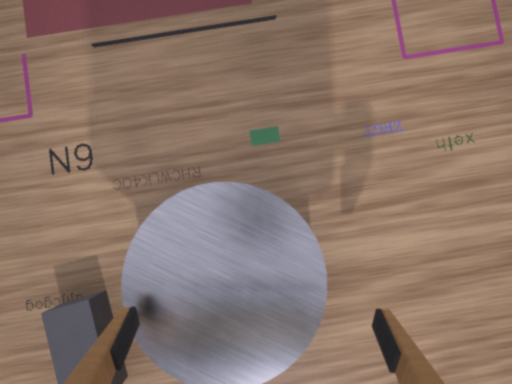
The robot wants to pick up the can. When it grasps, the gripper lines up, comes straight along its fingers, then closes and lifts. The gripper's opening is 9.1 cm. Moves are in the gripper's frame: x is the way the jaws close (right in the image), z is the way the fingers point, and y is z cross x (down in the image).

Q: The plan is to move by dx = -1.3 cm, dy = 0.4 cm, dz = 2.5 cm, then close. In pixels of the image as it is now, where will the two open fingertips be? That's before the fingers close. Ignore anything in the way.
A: [131, 277] and [326, 279]

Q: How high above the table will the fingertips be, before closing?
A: 1.8 cm

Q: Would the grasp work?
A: Yes

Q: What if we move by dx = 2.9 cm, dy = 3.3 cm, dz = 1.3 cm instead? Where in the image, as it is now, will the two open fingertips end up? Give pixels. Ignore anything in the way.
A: [220, 343] and [413, 345]

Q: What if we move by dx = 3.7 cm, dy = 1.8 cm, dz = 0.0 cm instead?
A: [234, 346] and [454, 348]
